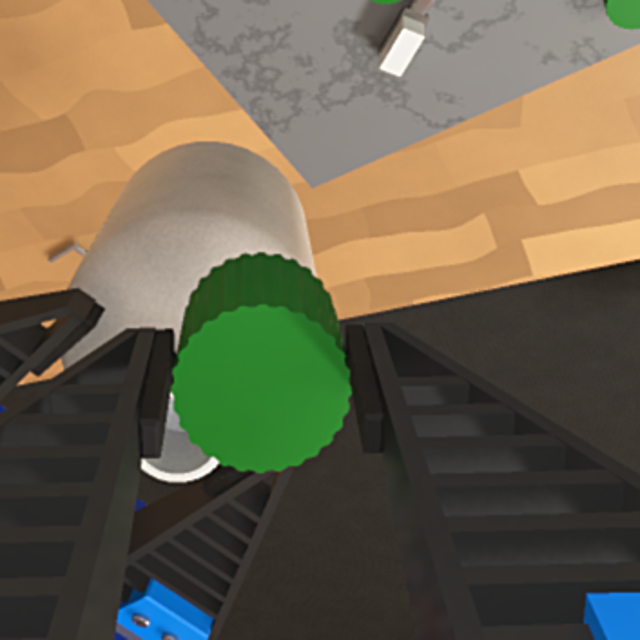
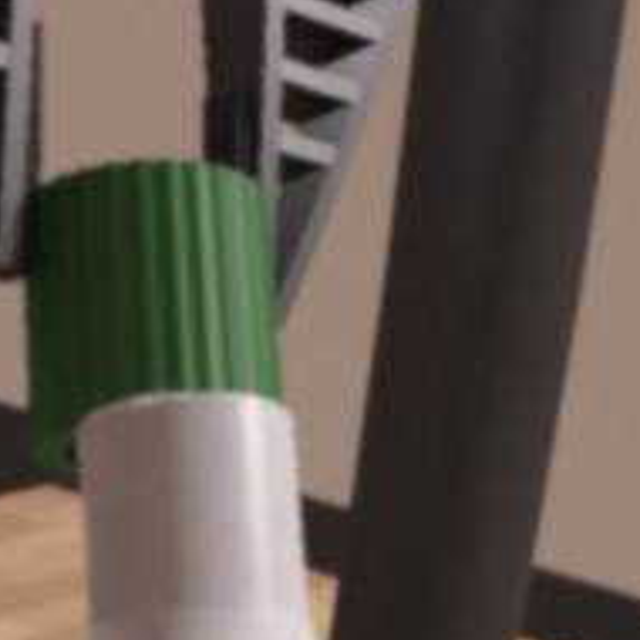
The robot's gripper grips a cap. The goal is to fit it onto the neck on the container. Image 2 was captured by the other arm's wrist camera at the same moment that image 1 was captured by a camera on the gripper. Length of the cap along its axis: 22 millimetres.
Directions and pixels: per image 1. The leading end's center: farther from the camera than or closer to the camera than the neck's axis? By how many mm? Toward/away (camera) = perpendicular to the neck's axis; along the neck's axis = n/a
20 mm closer
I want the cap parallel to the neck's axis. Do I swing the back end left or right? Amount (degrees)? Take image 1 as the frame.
0.0°
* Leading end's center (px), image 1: [260, 325]
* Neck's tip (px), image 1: [176, 435]
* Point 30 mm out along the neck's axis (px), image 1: [157, 553]
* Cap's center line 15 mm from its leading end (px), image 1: [261, 368]
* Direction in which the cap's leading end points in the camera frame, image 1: [-0.02, -0.22, 0.98]
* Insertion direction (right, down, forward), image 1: [-0.02, -0.22, 0.98]
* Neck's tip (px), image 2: [184, 423]
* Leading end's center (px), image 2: [158, 449]
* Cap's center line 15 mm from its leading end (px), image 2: [148, 281]
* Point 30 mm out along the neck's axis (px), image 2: [160, 42]
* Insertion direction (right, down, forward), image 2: [0.07, 0.96, -0.26]
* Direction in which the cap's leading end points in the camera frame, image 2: [0.07, 0.96, -0.26]
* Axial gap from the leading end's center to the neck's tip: 4 mm
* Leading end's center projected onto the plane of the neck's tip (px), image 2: [161, 497]
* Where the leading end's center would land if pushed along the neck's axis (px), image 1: [260, 315]
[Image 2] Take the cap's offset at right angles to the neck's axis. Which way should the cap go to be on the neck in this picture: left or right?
right
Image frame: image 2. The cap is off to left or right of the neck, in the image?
Left
